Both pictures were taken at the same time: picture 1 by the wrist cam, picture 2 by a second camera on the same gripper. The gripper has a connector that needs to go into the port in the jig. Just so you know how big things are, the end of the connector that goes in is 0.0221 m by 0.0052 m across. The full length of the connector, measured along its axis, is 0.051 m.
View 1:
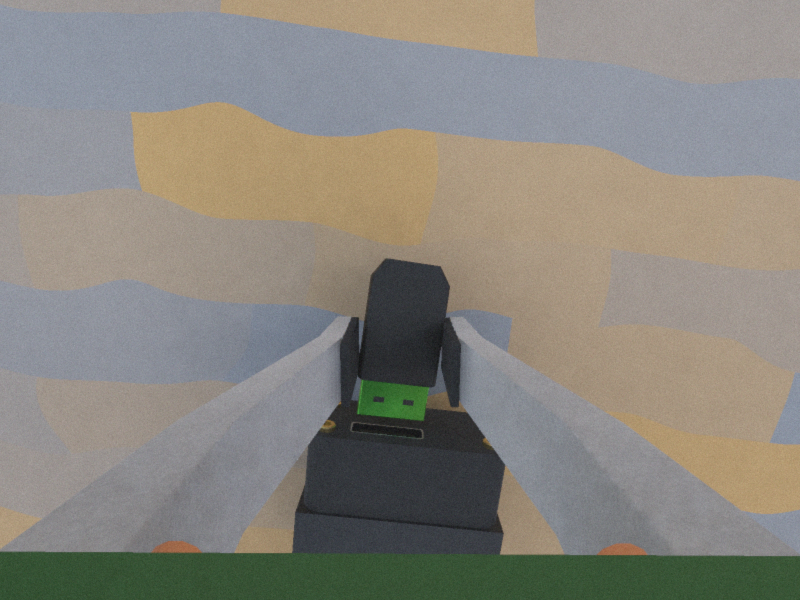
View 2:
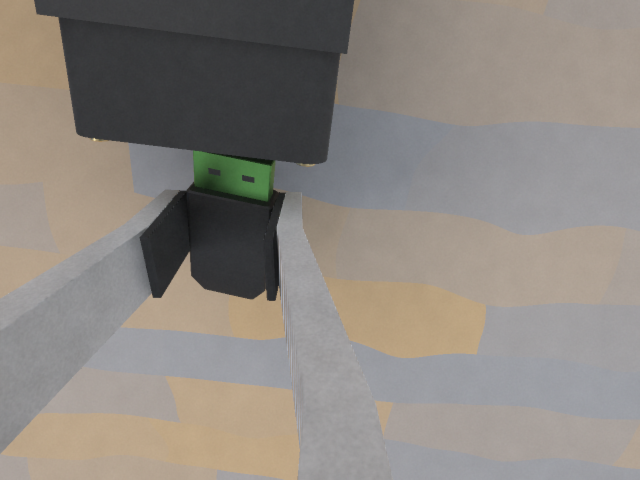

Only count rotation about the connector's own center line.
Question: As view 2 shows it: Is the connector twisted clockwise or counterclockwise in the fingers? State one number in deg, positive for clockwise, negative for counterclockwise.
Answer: +8
